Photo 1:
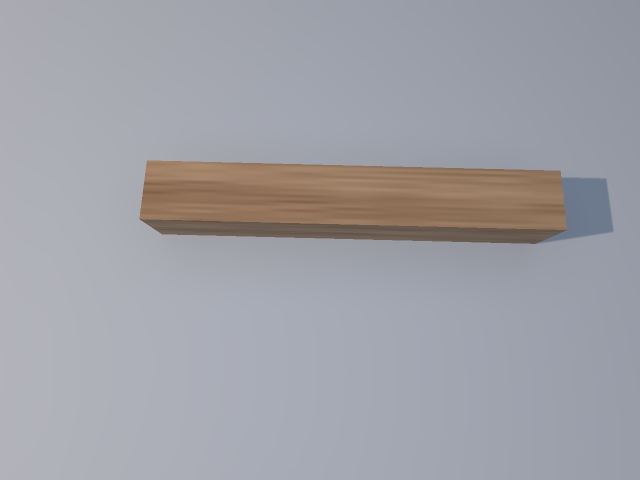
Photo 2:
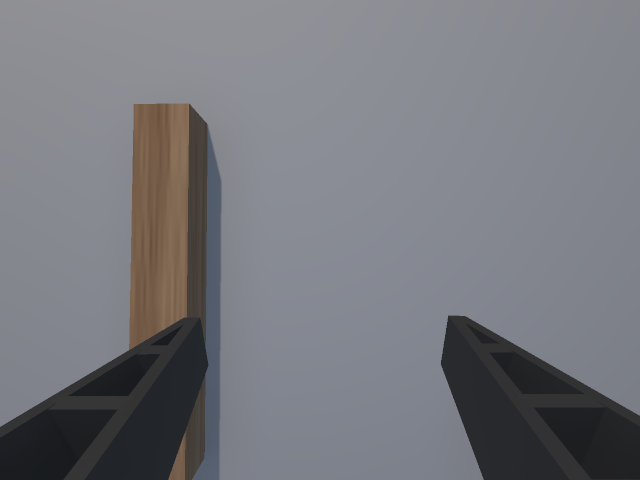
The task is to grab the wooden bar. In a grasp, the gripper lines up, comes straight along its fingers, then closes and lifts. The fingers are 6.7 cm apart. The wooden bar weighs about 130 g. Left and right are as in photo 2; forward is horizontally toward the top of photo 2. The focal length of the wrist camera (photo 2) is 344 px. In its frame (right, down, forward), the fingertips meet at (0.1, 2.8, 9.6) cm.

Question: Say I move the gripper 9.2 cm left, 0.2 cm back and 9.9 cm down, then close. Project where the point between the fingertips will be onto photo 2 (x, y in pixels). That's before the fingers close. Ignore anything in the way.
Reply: (161, 301)

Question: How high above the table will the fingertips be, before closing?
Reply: 2.6 cm

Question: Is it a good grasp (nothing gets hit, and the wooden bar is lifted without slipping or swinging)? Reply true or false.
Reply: true
